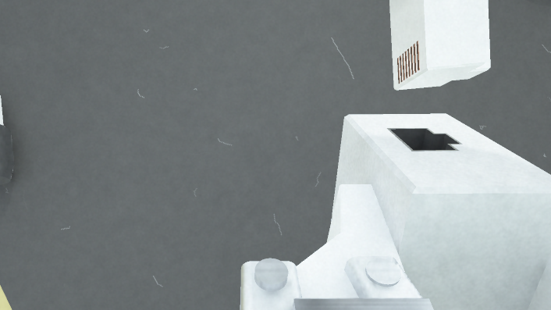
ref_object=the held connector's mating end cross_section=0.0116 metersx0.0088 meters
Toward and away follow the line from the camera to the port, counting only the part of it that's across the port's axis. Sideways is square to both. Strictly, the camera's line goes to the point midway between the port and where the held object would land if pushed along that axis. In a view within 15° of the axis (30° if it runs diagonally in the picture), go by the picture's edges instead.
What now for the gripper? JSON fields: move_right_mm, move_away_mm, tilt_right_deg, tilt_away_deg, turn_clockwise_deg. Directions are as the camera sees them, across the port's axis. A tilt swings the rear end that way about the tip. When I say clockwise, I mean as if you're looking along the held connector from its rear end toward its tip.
{"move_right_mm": -0.3, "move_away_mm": 20.7, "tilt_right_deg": 14, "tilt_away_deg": -20, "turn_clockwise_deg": -3}

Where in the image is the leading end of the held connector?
[435, 78]

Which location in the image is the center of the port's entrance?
[420, 138]

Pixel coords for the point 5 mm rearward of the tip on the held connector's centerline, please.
[433, 39]

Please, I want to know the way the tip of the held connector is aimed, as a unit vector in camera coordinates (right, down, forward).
[0.08, 1.00, 0.06]

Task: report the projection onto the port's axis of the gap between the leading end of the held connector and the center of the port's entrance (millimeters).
14.4
